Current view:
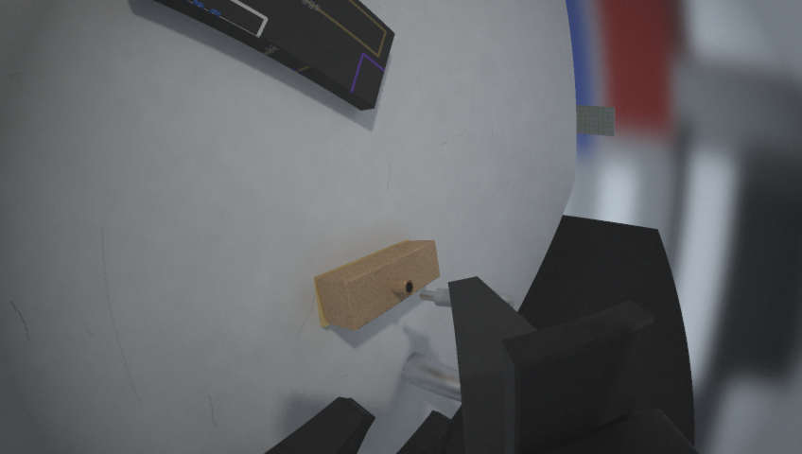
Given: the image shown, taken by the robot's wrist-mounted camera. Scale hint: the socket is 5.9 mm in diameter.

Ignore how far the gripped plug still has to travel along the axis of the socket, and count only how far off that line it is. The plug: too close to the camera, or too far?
Too far
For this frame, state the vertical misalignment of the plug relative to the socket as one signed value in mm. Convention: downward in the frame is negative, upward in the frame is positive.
-4 mm
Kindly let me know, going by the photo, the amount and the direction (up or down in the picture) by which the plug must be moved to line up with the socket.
Up, 4 mm
